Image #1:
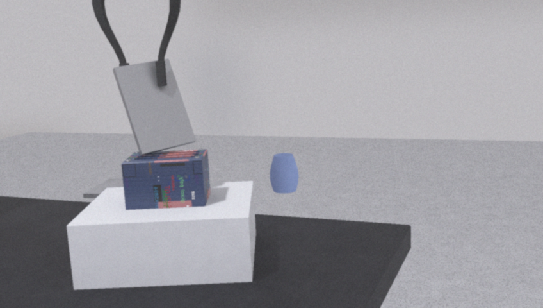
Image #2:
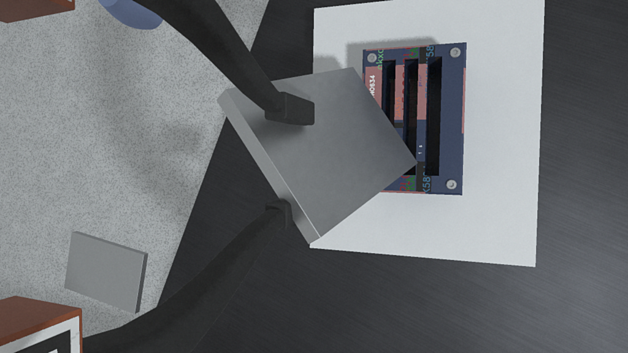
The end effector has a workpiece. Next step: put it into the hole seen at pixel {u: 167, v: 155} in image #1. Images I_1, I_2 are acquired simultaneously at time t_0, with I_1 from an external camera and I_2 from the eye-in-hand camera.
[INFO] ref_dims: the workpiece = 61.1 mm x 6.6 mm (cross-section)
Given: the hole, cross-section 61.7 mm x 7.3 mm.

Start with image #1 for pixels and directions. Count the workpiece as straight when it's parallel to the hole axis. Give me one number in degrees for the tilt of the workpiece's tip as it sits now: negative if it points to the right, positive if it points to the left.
-13°
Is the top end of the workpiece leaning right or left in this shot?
Left.
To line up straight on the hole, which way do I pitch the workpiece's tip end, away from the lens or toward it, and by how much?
Away from the lens, 20°
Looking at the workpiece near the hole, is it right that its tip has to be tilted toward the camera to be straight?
No
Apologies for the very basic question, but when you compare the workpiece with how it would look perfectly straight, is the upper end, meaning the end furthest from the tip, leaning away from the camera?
Yes
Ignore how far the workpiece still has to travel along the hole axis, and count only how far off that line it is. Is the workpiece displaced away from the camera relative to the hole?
Yes
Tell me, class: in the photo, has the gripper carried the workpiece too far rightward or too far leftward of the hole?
It has carried it too far rightward.
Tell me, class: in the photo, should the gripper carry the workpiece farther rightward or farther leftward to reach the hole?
It should carry it farther leftward.
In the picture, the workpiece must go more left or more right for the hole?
More left
